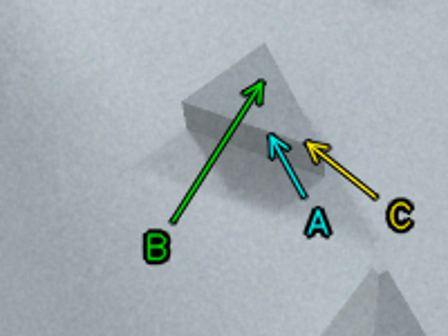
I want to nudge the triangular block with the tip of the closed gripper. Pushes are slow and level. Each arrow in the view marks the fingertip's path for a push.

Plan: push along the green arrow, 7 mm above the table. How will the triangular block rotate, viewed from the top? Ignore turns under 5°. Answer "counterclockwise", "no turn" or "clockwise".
clockwise

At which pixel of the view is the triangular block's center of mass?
(257, 110)

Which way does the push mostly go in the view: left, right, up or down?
up

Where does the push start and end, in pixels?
From (173, 221) to (261, 83)
